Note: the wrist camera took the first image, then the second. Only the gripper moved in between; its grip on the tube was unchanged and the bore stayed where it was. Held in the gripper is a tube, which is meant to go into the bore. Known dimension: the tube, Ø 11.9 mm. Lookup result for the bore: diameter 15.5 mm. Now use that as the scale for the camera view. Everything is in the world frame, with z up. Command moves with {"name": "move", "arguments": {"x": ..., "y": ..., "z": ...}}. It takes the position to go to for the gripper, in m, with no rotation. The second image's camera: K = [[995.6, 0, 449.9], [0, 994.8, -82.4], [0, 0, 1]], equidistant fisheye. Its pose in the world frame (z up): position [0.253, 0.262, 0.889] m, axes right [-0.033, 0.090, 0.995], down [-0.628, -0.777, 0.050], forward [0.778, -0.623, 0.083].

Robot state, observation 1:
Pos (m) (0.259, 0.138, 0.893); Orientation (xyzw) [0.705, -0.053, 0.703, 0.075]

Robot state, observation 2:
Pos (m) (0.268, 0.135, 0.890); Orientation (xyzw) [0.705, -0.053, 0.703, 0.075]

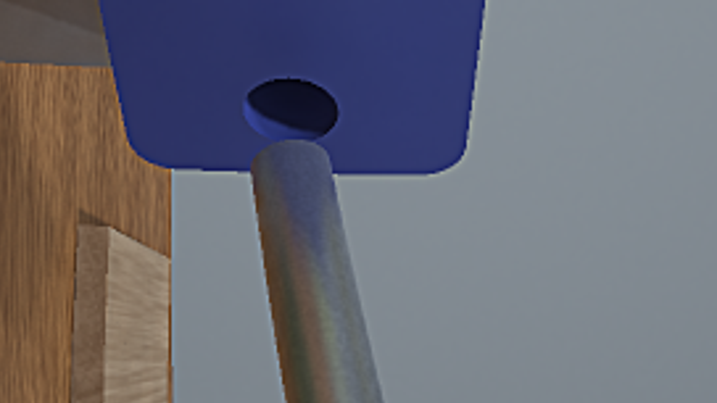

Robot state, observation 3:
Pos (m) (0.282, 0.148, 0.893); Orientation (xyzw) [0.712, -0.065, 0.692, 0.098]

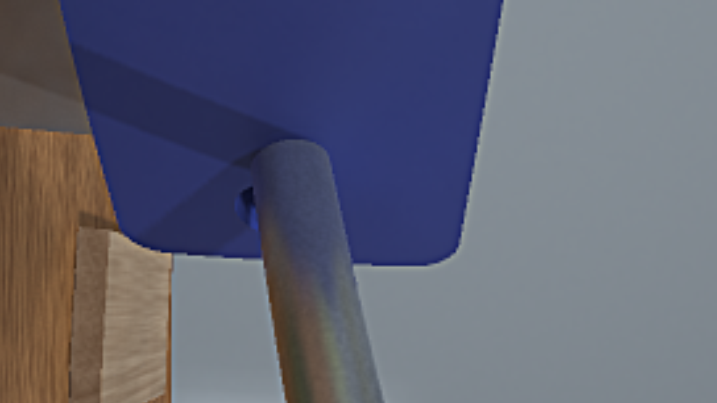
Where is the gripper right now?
(0.282, 0.148, 0.893)

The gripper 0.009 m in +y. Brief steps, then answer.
Now at (0.282, 0.148, 0.893)
Move by (0.000, 0.009, 0.000)
x: 0.282 + 0.000 = 0.282
y: 0.148 + 0.009 = 0.157
z: 0.893 + 0.000 = 0.893
=> {"name": "move", "arguments": {"x": 0.282, "y": 0.157, "z": 0.893}}
